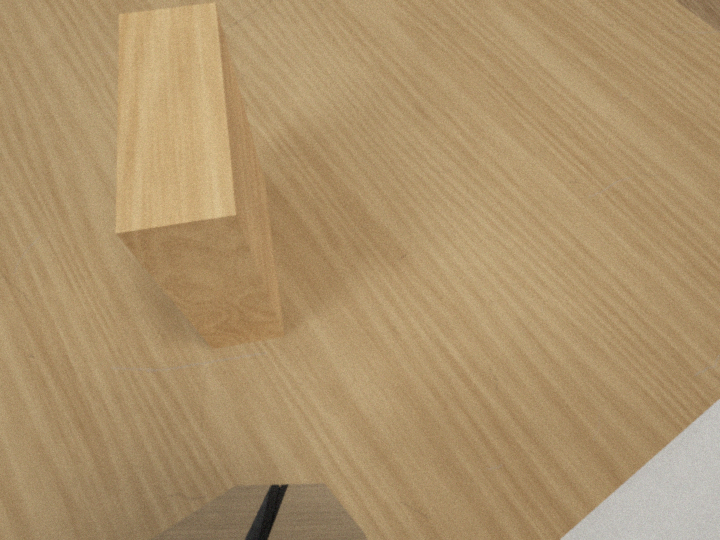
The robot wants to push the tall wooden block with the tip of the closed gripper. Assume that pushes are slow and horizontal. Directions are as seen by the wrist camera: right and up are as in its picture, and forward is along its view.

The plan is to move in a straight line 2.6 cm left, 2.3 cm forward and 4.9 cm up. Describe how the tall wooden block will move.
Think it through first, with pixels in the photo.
The push goes from (281, 501) to (190, 265).
In the photo, it goes mostly up.
The center of mass is at (213, 198).
The push's line passes left of the center of mass.
Pushing up, left of the center of mass, turns it clockwise.
Answer: It slides, and turns clockwise by about 10° (seen from above).

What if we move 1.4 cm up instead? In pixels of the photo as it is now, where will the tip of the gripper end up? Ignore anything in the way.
(283, 432)

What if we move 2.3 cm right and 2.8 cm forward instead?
(386, 455)

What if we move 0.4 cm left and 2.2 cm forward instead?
(277, 463)
